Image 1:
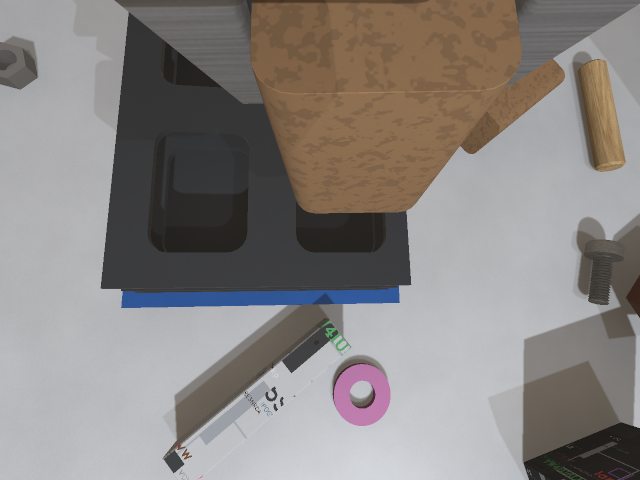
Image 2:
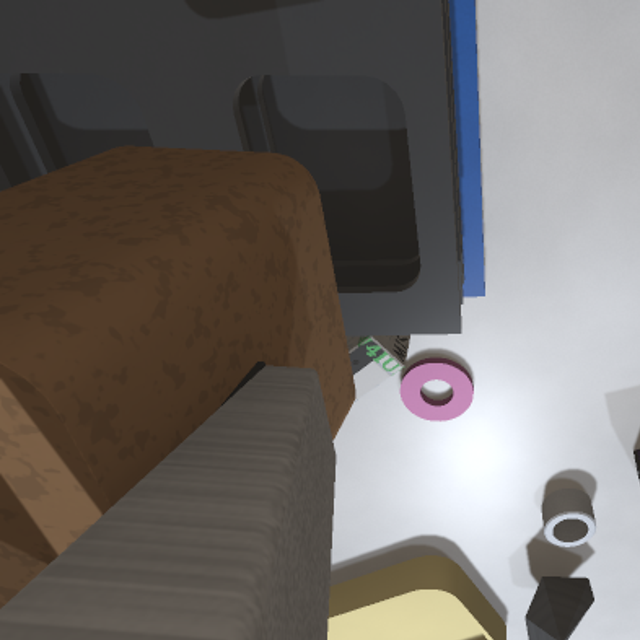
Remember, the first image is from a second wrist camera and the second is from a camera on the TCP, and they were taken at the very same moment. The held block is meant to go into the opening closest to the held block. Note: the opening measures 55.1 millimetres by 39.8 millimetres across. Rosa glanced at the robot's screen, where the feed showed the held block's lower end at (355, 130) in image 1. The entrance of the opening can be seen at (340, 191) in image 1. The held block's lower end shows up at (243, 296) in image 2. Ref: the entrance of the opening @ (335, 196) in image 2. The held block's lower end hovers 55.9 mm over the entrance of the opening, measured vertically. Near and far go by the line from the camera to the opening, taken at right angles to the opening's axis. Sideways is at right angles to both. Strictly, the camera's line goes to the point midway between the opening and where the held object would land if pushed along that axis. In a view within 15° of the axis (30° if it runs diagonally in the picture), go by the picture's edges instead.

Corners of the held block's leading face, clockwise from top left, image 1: (295, 55), (410, 53), (420, 212), (294, 213)

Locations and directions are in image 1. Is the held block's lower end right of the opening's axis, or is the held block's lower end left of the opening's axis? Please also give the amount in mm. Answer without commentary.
Left, 4.6 mm

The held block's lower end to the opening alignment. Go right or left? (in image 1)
Right
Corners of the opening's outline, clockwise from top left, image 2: (223, 74), (401, 76), (423, 291), (280, 294)
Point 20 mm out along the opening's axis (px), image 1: (349, 175)

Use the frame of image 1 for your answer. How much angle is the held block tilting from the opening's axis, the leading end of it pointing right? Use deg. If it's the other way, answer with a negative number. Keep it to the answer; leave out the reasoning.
+8

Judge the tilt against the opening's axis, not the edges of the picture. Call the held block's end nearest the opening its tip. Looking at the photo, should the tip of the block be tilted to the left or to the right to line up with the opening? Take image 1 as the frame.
To the left.
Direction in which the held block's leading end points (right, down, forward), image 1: [0.01, 0.20, 0.98]

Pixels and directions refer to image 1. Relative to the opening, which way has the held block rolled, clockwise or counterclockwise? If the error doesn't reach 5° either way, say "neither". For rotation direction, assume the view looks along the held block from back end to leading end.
neither

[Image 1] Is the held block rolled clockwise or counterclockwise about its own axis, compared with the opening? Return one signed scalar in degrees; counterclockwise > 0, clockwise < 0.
-1
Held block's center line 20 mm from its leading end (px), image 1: (360, 88)
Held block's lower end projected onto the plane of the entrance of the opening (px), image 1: (329, 191)
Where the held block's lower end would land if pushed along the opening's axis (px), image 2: (315, 195)
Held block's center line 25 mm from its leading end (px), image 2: (161, 375)

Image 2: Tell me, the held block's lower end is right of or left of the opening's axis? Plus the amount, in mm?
Left, 5.0 mm

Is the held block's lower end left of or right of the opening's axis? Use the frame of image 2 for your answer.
Left
